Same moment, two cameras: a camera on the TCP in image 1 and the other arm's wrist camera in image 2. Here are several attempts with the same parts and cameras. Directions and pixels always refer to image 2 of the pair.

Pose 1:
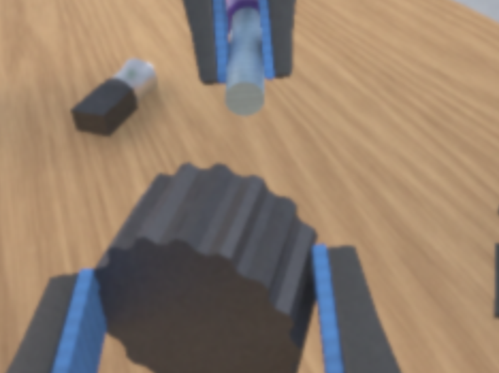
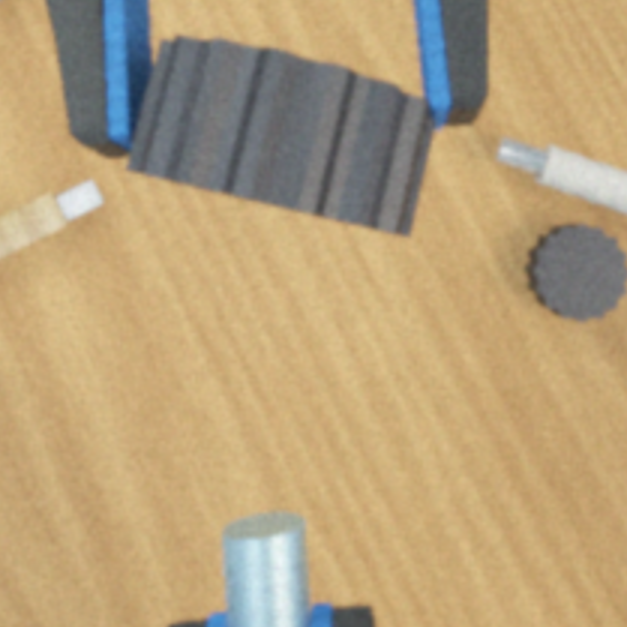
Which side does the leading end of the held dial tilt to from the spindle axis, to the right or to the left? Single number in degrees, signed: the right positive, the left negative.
-17.7
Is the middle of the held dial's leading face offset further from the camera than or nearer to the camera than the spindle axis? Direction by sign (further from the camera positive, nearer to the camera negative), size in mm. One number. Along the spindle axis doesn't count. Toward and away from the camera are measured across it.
3.4

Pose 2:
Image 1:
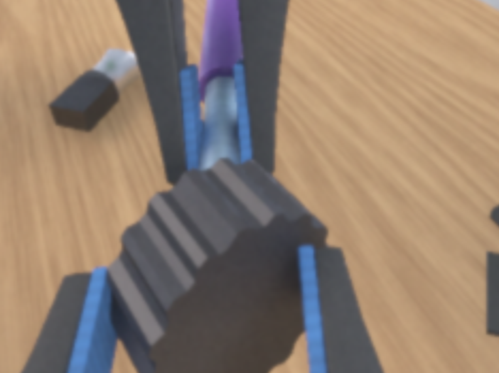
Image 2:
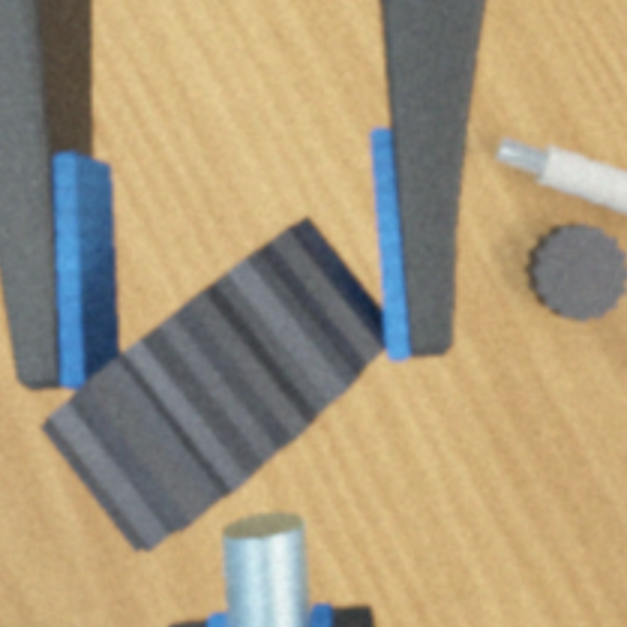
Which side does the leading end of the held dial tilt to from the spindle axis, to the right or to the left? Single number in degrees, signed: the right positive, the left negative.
34.1
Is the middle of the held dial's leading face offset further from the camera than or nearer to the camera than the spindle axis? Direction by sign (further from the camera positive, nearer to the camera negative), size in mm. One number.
-4.5

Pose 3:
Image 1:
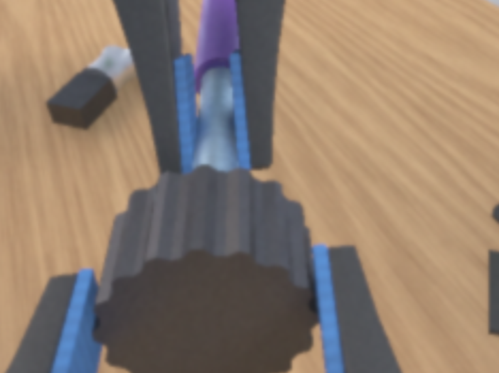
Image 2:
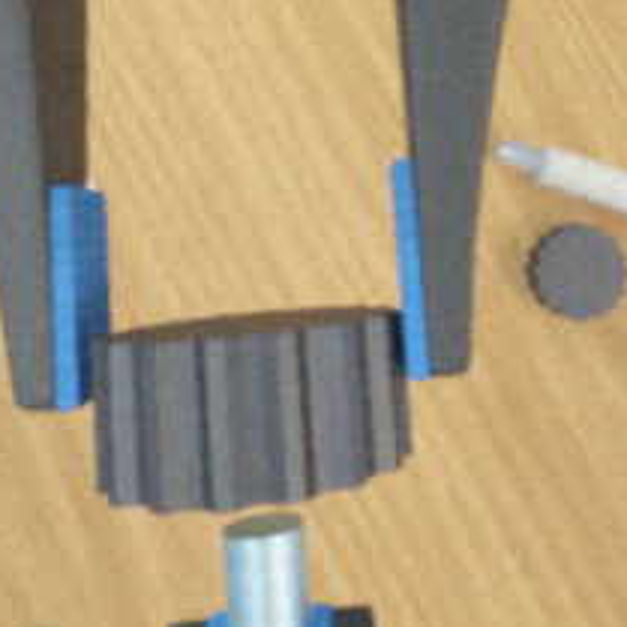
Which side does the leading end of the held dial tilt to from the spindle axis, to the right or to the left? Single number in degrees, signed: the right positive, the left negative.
0.1
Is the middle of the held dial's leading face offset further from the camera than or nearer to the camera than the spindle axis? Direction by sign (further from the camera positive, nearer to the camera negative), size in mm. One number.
-0.1
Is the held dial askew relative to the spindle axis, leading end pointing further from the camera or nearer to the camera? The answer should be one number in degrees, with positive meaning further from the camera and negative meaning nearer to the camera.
-0.2

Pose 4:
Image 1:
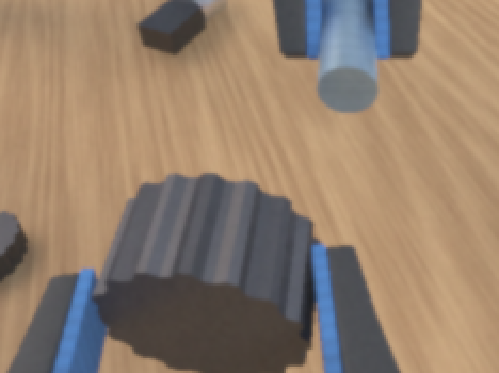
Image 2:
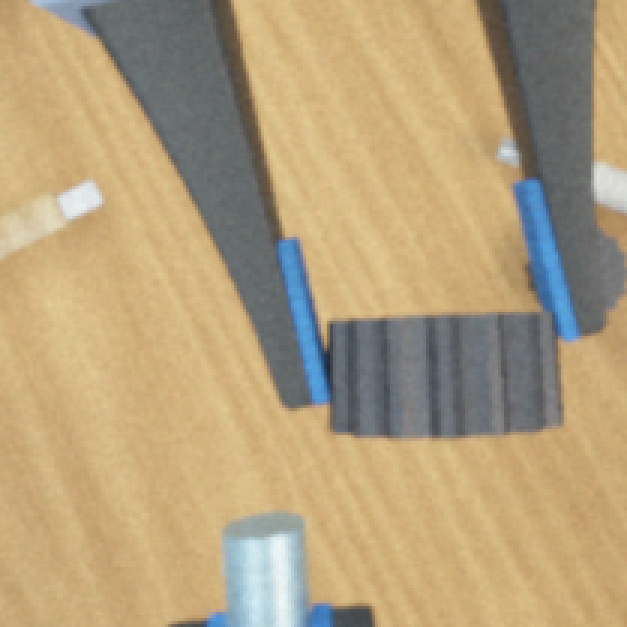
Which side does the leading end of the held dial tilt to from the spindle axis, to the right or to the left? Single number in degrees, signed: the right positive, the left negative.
-3.0
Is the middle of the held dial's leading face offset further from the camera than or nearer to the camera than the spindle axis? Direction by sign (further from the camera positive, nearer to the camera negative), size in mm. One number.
26.1
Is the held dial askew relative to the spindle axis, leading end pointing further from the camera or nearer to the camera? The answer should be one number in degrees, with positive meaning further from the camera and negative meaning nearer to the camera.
-6.6

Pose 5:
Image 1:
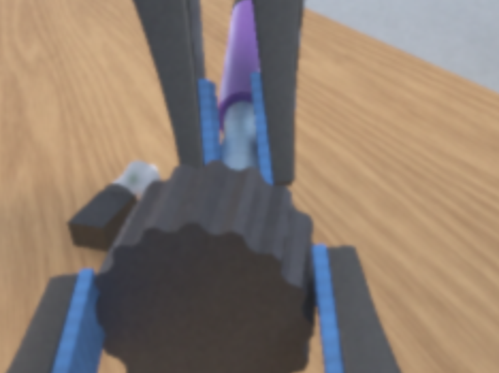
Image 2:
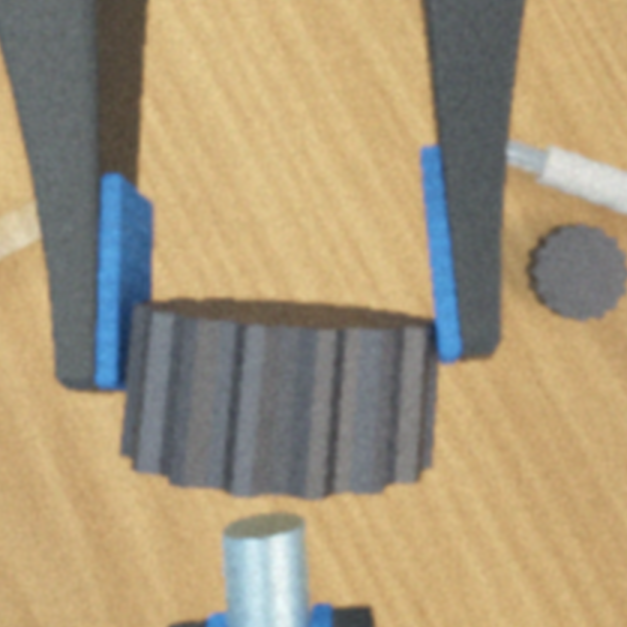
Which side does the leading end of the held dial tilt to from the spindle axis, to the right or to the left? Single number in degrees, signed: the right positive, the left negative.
-8.7
